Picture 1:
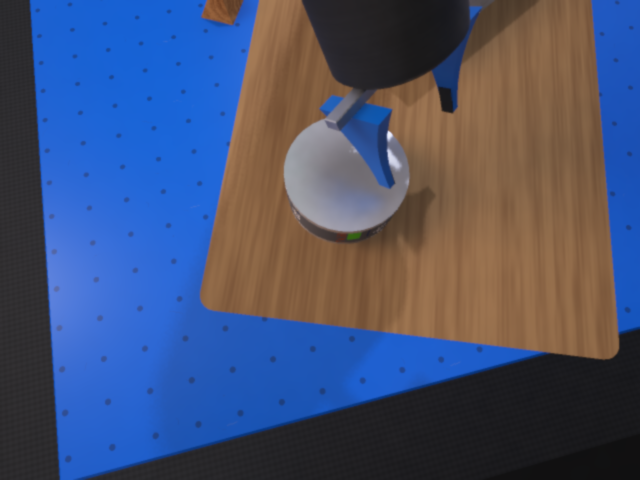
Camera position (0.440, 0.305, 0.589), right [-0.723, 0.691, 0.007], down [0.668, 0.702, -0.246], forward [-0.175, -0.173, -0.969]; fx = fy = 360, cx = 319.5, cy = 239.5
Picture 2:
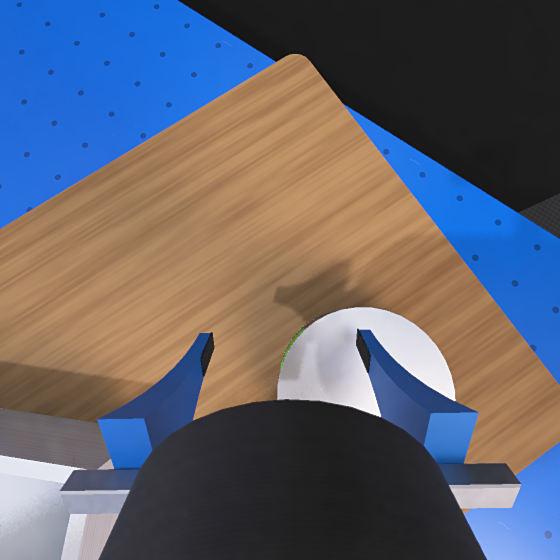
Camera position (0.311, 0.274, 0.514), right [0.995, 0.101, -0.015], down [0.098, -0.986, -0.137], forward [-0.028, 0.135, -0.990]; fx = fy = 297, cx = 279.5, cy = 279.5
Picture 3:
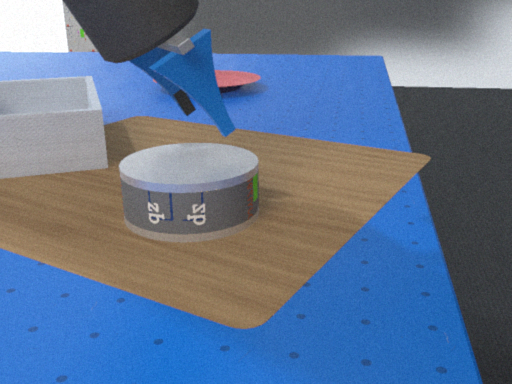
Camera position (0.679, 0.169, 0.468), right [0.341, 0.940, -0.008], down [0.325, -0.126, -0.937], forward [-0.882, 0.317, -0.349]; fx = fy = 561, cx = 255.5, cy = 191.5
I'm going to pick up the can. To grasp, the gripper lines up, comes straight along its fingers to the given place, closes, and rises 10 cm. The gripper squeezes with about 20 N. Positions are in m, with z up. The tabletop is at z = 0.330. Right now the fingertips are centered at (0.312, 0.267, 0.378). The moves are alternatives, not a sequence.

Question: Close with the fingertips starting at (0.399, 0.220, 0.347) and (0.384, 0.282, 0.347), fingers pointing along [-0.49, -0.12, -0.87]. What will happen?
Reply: It slips out as the fingers close.

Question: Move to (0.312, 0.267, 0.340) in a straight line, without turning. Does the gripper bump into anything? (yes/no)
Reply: yes
